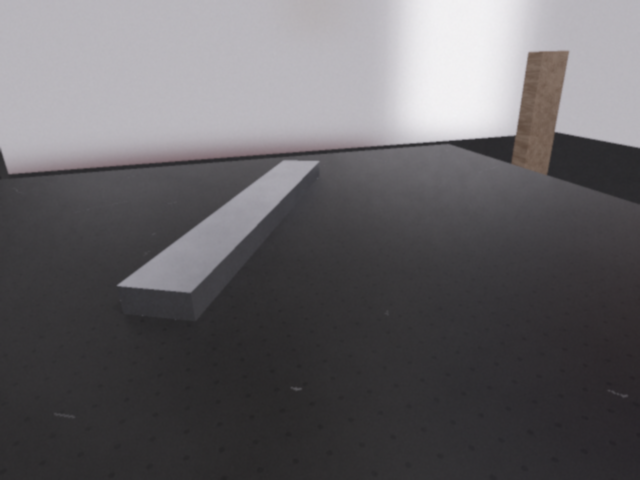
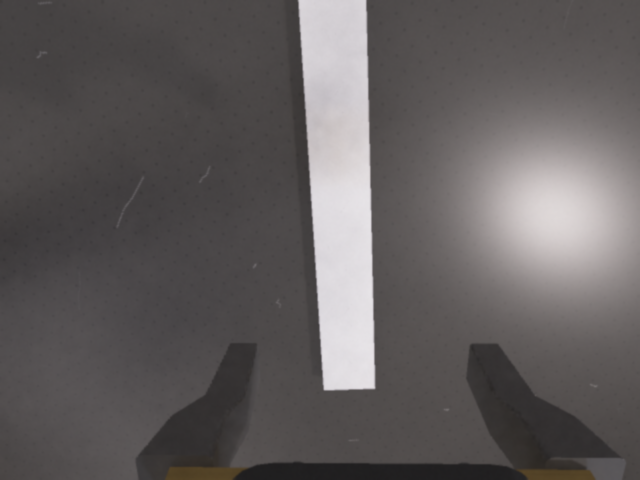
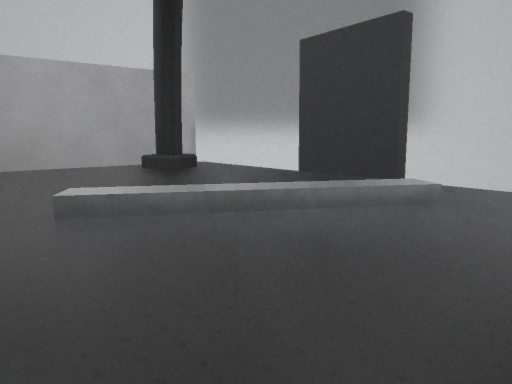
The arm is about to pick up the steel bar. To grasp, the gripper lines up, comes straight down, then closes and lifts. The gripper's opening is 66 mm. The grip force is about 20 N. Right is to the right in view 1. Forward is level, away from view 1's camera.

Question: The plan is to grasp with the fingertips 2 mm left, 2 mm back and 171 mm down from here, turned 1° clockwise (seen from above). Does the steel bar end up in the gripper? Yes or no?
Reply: Yes
